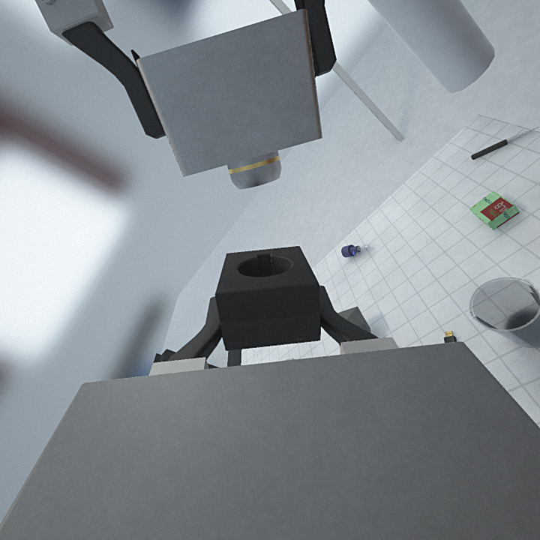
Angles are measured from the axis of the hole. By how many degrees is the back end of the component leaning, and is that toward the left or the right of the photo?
9.3°, toward the left.

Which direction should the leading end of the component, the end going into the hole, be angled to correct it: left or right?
left

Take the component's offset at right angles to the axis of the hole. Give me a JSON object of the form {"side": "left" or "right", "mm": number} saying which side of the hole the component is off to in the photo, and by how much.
{"side": "right", "mm": 1.0}

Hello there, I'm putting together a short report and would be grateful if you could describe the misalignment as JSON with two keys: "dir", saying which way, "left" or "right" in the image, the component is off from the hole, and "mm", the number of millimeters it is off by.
{"dir": "right", "mm": 1.0}

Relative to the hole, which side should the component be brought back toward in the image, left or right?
Left

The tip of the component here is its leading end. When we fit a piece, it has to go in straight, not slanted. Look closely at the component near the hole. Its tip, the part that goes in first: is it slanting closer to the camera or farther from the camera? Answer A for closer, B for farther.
B

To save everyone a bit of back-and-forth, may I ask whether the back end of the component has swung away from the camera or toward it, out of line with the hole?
Toward

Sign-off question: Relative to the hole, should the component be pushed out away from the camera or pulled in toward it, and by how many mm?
In toward the camera, 17.4 mm

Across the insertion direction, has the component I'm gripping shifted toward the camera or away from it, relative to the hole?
It has shifted away from the camera.

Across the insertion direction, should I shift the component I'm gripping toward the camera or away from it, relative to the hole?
I should shift it toward the camera.
